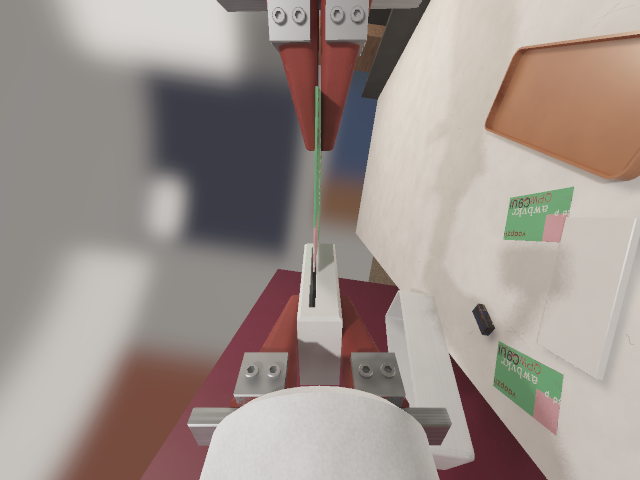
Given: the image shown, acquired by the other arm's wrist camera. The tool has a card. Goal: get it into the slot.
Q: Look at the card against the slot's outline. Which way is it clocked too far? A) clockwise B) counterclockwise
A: A

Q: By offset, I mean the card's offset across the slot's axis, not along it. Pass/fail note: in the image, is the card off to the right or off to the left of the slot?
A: Off to the right

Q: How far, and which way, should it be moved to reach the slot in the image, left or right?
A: 2.0 mm left

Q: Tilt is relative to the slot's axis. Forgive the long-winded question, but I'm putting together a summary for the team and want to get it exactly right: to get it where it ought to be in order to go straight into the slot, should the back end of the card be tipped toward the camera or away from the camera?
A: Toward

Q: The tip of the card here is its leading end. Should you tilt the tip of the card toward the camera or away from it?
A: away

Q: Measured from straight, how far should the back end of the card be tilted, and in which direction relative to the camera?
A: 2°, toward the camera

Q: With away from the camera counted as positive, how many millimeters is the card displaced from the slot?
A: 23.2 mm
